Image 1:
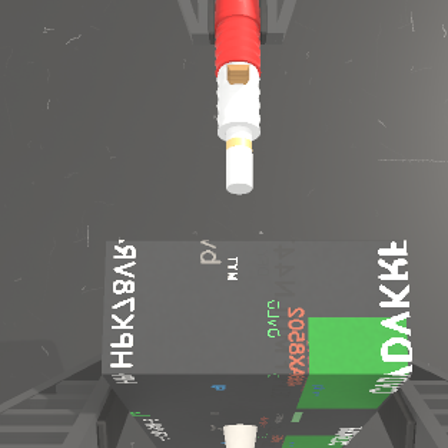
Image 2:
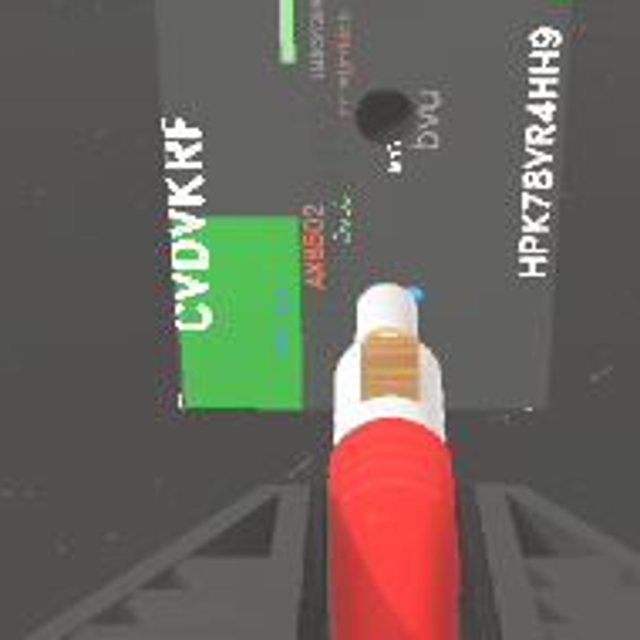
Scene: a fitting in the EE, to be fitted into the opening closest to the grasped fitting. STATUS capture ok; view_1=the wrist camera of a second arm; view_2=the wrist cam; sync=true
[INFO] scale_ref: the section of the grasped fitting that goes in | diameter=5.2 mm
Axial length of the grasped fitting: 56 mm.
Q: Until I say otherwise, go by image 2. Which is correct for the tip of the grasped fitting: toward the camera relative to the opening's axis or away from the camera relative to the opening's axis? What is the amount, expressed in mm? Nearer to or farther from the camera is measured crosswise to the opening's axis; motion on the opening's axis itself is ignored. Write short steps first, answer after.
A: Image 2: leading end at [386, 309], opening at [385, 117]
Image 1: leading end at [239, 188], opening at [240, 329]
Let g be the gap along the axis, d the offset away from image 2's camera, and s the offset to the right in image 2
s ≈ 0.1 mm
In image 2 it looks 15.9 mm out along the axis: 0.39 g + 0.92 d = 15.9
In image 1 it looks 27.2 mm out along the axis: 0.96 g - 0.27 d = 27.2
Solving: g = 29.7 mm, d = 4.7 mm
Answer: away, 4.7 mm
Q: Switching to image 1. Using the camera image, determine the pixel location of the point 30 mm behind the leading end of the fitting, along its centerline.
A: [237, 50]
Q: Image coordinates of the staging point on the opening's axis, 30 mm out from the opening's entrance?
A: [240, 175]
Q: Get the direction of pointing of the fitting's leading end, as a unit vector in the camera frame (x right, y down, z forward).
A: [0.01, 0.98, -0.21]
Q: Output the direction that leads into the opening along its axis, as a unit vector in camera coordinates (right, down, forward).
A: [0.00, 0.98, -0.21]
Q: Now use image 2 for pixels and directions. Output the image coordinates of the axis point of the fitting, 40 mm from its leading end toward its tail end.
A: [393, 590]
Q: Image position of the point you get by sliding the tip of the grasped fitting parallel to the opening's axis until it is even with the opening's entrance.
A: [386, 164]
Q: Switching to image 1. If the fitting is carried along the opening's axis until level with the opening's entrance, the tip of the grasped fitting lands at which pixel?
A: [239, 336]
